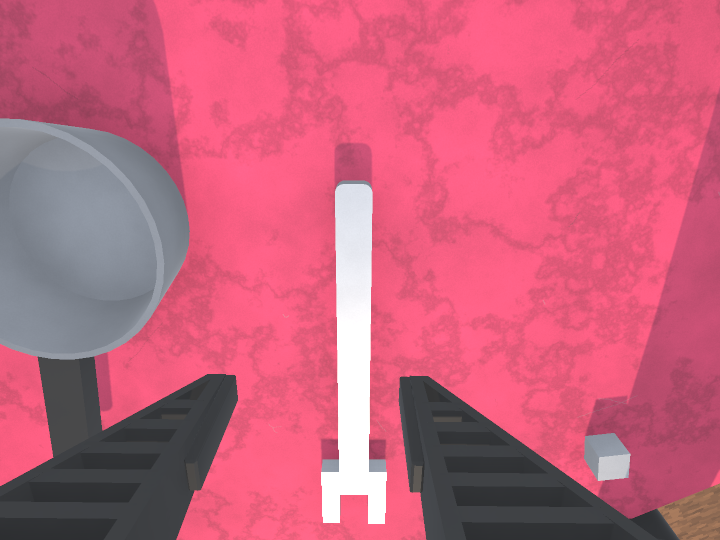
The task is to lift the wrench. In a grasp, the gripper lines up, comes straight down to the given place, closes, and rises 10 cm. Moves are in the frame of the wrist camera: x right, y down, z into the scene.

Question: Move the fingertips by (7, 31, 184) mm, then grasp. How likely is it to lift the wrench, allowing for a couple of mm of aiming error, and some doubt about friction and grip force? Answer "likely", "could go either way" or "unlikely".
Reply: likely

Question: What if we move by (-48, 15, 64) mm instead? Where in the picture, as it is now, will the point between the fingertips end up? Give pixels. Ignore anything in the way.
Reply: (208, 383)

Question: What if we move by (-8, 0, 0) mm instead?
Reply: (284, 387)

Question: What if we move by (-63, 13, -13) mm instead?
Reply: (27, 459)

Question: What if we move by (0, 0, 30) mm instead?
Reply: (327, 363)

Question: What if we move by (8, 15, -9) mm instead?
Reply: (350, 463)

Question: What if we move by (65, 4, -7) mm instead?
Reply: (596, 411)

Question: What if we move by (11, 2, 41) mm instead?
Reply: (360, 363)

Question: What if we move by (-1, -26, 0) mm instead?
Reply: (314, 281)
